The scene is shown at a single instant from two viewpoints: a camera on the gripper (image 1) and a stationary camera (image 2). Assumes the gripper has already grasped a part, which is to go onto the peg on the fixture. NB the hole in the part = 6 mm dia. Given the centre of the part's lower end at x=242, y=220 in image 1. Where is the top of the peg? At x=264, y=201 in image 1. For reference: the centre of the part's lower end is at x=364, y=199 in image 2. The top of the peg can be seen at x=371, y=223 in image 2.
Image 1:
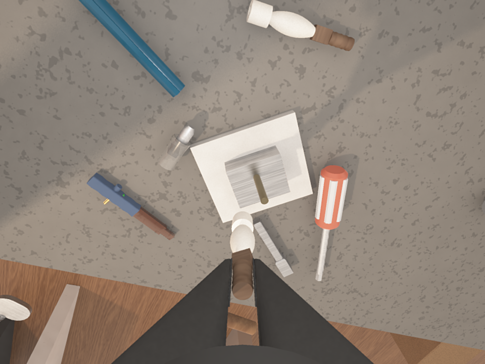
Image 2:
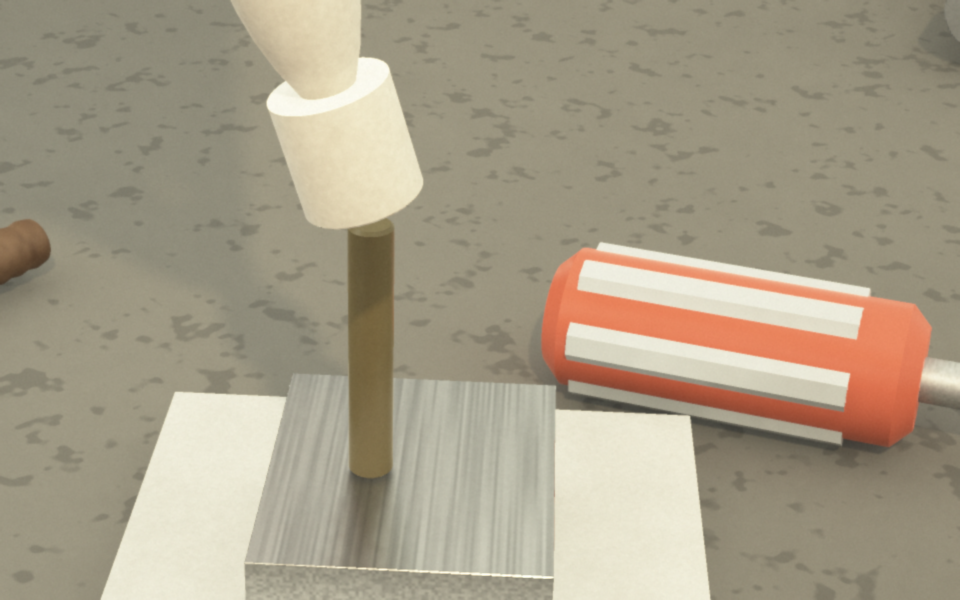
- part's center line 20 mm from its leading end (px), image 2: x=308, y=27
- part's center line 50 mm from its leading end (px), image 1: x=242, y=259
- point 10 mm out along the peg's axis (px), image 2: x=371, y=145
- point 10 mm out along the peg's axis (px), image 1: x=267, y=209
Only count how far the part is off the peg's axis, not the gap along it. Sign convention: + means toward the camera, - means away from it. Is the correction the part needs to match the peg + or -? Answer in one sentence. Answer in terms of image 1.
The correction is +.
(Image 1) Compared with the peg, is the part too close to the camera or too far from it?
Too far
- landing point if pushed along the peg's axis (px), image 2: x=364, y=294
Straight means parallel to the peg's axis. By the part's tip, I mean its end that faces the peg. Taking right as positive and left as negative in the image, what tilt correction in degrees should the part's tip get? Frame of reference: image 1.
-3°
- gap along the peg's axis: 11.5 mm
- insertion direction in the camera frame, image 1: [-0.12, -0.49, 0.86]
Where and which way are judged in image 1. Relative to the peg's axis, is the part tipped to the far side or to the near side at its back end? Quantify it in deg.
near side, 16°
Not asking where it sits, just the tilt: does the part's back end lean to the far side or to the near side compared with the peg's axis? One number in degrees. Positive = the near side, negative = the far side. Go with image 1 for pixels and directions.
16
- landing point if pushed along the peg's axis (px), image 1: x=240, y=210
